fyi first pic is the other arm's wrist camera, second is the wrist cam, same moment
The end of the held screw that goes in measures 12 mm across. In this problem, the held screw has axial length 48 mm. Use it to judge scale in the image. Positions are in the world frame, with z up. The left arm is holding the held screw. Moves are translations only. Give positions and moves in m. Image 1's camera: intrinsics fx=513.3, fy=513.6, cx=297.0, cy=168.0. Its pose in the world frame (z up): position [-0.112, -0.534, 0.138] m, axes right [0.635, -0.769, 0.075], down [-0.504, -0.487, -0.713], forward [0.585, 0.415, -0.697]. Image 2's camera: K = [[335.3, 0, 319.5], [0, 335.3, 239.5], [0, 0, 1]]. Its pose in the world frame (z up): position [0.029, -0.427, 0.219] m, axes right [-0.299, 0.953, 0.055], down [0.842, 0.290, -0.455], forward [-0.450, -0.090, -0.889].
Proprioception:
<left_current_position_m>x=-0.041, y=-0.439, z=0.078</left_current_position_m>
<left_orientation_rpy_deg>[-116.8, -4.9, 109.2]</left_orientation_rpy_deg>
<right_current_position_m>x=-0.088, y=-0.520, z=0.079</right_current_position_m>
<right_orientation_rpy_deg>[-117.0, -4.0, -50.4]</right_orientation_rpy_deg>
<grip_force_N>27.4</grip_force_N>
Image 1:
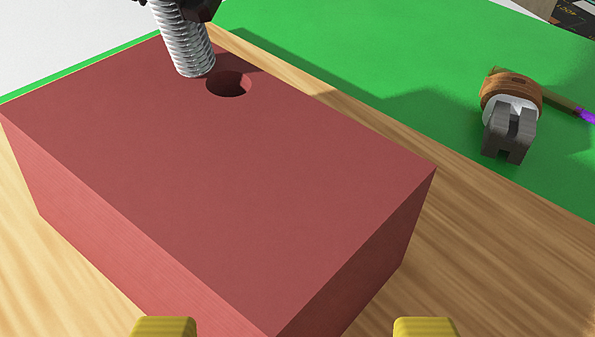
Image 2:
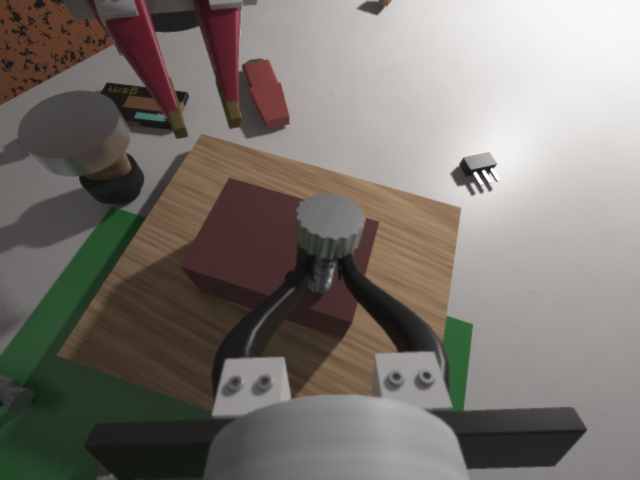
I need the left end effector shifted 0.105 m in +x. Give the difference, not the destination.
x=0.105, y=0.000, z=0.000
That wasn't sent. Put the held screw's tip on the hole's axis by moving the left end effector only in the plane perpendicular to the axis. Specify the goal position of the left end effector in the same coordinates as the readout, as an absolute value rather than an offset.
x=-0.040, y=-0.451, z=0.078
